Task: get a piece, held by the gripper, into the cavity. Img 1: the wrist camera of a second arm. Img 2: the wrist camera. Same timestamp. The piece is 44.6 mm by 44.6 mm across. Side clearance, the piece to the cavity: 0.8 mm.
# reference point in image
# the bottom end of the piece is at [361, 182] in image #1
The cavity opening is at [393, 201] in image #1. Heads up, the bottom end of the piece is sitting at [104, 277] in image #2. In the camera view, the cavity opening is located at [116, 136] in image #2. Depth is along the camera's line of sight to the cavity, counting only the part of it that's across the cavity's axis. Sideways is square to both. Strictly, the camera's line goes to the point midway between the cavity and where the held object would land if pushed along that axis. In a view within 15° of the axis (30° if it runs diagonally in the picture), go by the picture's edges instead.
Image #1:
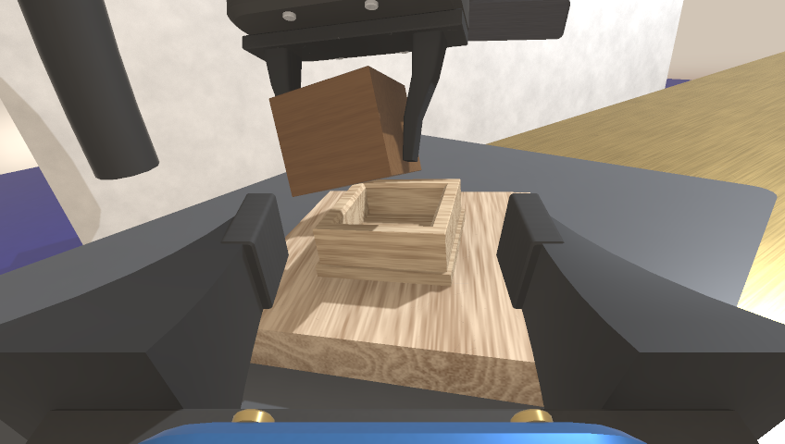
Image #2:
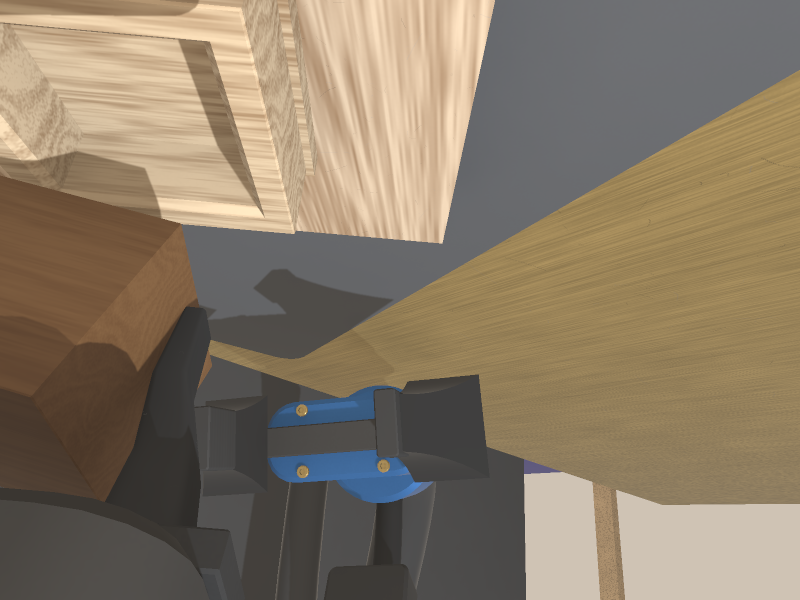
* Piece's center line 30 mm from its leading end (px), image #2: [5, 384]
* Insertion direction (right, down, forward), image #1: [0.11, 0.88, 0.46]
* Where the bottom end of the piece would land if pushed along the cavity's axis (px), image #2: [130, 201]
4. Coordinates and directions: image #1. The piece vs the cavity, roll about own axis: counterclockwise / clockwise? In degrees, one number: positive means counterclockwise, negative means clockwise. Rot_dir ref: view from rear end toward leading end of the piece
-1
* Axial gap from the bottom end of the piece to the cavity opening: 20.2 mm
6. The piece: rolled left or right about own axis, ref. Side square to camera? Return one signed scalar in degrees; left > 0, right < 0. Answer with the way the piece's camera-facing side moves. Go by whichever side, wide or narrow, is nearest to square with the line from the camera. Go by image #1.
24
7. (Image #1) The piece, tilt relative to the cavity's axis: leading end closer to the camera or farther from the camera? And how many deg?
Closer, 21 deg
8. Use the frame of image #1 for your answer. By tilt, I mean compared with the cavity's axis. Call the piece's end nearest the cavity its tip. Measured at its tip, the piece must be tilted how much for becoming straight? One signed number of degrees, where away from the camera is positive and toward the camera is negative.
+21°
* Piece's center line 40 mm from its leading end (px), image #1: [342, 92]
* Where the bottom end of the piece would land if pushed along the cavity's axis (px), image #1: [368, 222]
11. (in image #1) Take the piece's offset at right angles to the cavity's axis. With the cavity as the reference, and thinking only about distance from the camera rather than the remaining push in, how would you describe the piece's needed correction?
Further from the camera
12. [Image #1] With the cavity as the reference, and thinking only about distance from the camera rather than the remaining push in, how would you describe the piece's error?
Closer to the camera than the target
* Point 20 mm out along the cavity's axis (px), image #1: [388, 165]
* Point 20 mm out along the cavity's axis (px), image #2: [85, 221]
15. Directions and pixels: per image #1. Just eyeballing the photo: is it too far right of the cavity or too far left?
It's too far left.
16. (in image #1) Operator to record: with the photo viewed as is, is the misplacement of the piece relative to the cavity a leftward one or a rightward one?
Leftward
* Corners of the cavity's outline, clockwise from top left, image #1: [365, 184], [443, 184], [429, 224], [335, 221]
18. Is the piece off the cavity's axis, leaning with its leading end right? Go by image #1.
Yes
